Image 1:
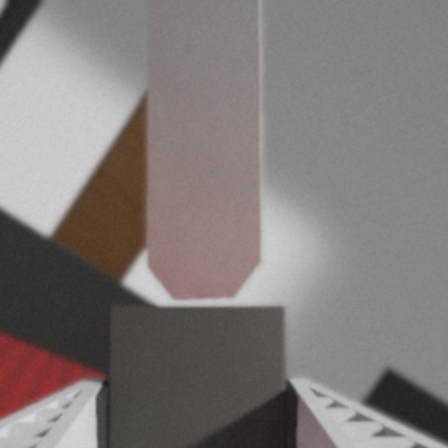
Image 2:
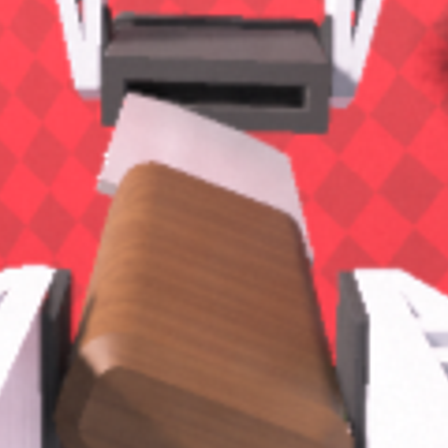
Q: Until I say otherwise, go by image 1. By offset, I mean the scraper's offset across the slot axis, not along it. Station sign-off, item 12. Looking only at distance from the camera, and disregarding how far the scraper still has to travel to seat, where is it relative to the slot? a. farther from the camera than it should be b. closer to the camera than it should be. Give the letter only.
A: a
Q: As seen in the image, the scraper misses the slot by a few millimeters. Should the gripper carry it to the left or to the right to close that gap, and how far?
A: To the left, 1 mm
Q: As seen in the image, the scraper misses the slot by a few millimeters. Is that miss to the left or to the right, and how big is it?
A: To the right, 1 mm
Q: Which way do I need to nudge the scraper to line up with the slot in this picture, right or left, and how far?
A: Left, 1 mm
